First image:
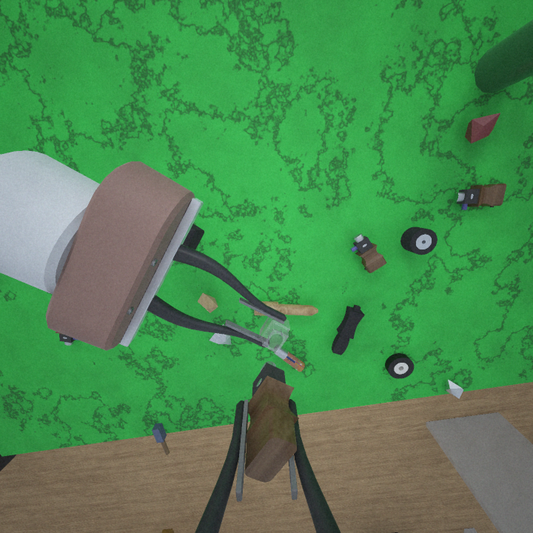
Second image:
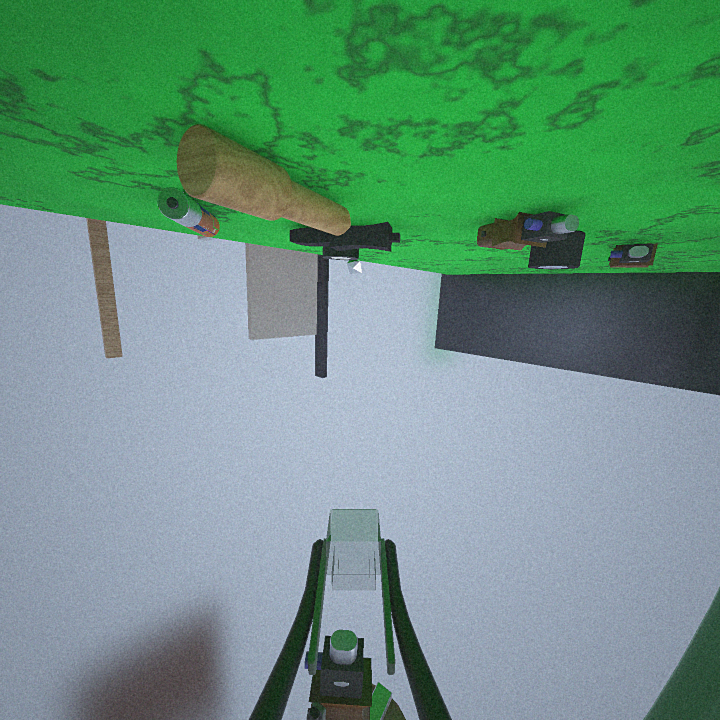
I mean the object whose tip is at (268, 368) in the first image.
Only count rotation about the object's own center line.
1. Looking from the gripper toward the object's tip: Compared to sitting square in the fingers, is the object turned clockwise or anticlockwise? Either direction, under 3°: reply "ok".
Clockwise
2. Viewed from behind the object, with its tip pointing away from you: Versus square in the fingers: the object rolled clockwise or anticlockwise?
Clockwise
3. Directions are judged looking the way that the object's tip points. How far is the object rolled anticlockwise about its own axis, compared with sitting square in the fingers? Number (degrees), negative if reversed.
-31
